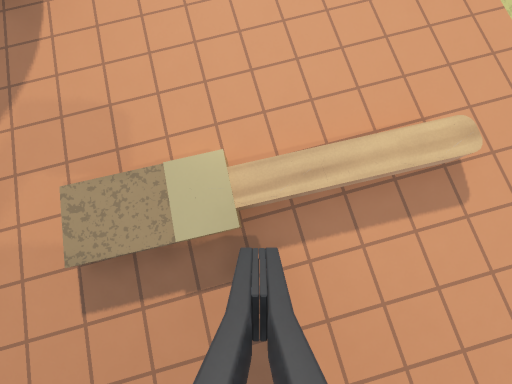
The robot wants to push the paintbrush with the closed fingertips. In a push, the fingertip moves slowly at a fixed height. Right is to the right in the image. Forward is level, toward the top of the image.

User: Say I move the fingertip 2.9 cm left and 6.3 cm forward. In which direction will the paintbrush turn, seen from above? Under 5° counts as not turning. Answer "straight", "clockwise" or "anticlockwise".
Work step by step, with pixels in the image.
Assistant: The push goes from (259, 268) to (196, 126).
In the image, it goes mostly up.
The center of mass is at (247, 186).
The push's line passes left of the center of mass.
Pushing up, left of the center of mass, turns it clockwise.
Answer: clockwise

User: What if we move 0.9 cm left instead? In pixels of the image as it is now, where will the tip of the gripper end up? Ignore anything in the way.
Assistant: (236, 268)
